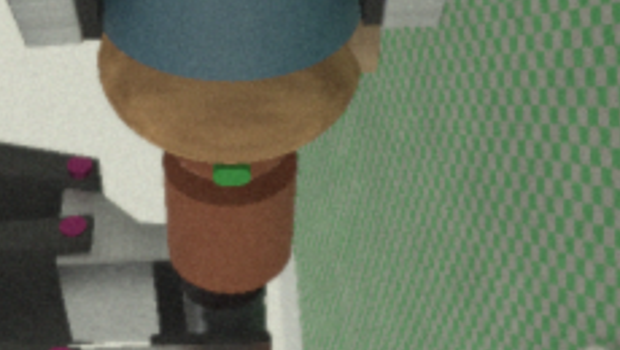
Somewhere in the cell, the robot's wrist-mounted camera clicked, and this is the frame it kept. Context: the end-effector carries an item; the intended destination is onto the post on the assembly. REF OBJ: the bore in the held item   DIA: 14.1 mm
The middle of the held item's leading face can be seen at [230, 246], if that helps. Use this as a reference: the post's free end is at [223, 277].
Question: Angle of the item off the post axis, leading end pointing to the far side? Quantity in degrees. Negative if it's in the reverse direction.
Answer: 0
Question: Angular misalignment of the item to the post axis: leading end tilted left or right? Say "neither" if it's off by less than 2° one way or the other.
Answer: left
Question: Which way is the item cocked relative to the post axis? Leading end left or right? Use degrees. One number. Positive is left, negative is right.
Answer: 2
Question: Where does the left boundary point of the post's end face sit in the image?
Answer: [181, 280]
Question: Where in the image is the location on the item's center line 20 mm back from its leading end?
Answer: [229, 149]
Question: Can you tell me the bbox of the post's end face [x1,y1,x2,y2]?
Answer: [181, 246, 265, 310]
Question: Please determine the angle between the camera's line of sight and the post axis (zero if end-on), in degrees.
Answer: 40
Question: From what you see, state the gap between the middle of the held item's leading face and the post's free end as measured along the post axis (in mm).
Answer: 6.1
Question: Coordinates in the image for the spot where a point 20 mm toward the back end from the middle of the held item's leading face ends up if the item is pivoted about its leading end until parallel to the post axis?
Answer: [223, 149]
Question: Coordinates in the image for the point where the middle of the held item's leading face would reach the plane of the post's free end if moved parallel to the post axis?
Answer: [231, 272]
